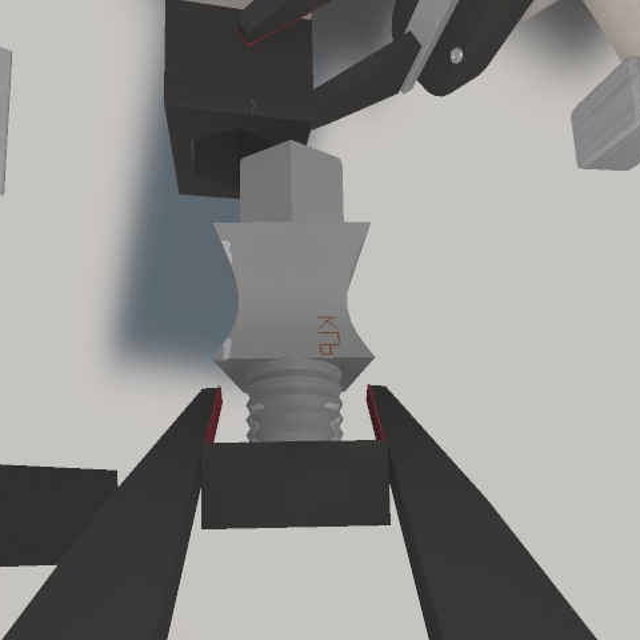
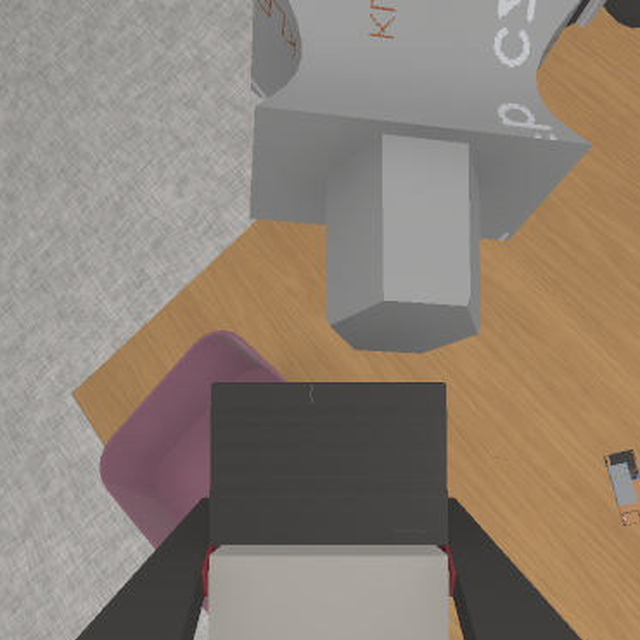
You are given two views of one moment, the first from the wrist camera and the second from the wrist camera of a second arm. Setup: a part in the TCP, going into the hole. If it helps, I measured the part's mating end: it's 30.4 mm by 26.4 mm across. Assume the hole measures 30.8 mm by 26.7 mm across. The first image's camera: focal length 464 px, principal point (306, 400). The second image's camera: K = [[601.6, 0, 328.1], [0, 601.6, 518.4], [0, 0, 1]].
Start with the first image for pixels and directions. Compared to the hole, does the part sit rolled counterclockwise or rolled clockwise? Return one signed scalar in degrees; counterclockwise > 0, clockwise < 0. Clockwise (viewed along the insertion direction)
9

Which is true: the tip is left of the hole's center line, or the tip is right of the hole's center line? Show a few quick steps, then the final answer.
Tip at (291, 174), hole at (238, 162)
Gap along the axis ≈ 11.4 mm
Pushed straight in, it lands at (290, 135)
Its miss has a component of 52.8 px right
Scale that way ≈ 3.48 px/mm
Offset = 52.8 / 3.48 = 15.2 mm
Answer: right

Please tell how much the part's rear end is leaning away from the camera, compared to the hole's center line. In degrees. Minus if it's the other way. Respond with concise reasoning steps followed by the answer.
Tip at (291, 174)
50 mm back along its center line: (293, 354)
If it were straight, that would be at (293, 354)
The difference has a component of 0.0 px toward the camera
At about 0.8 px/mm, that's 0.0 / 0.8 = 0.0 mm
Its rear end leans asin(0.0 / 50) = 0° that way
Answer: 0

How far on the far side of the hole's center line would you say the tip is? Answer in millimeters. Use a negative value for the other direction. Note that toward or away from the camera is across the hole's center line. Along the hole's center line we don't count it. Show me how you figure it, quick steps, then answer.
The first image: tip at (291, 174), hole at (238, 162)
The second image: tip at (405, 330), hole at (328, 407)
Let g be the gap along the axis, d the offset away from the first image's camera, and s the offset to the right in the first image
s ≈ 15.2 mm
In the first image it looks 2.0 mm out along the axis: 0.84 g + 0.54 d - 0.03 s = 2.0
In the second image it looks 14.5 mm across the axis (right is positive): -1.0 d + 0.09 s = 14.5
Solving: g = 11.4 mm, d = -13.1 mm
Answer: -13.1
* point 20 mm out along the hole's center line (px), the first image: (238, 226)
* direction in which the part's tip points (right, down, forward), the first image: [-0.02, -0.99, 0.10]
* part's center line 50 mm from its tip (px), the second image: (403, 76)
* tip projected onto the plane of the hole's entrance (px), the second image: (405, 389)
